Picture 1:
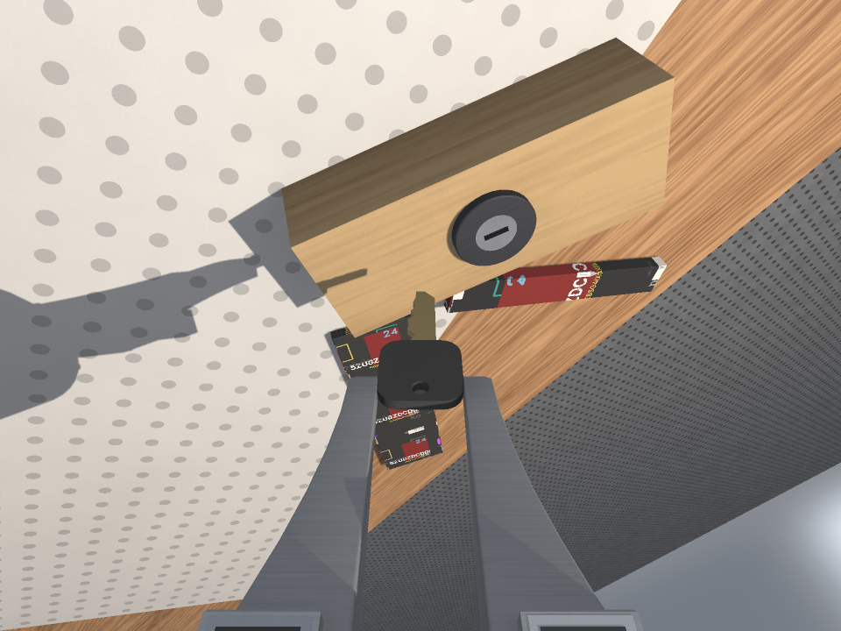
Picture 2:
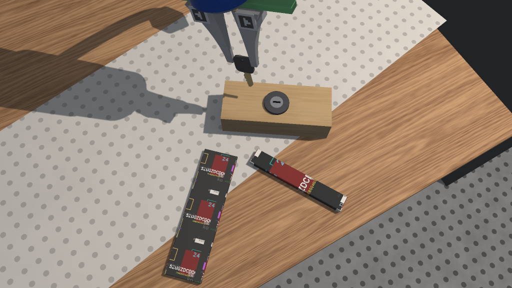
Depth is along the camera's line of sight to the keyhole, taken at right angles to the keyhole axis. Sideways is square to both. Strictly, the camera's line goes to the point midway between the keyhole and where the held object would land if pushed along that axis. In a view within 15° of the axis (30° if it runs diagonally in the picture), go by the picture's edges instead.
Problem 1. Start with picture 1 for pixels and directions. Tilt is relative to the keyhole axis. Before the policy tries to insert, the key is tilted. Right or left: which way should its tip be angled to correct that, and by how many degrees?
Left, 11 degrees

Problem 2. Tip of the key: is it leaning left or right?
Right.

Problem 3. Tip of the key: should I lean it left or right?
Left.

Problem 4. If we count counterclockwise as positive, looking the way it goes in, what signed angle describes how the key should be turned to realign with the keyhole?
19°

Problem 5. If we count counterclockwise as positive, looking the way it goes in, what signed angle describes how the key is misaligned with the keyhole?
-19°

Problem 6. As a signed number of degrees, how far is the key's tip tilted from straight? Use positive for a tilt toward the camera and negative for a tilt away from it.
-13°

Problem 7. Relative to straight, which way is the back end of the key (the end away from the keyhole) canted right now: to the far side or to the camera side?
Camera side

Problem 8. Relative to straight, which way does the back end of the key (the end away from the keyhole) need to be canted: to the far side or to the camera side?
Far side

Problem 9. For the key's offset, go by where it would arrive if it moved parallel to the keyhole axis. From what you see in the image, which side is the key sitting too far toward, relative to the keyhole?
The left

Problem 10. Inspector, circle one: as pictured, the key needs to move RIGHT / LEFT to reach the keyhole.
Right
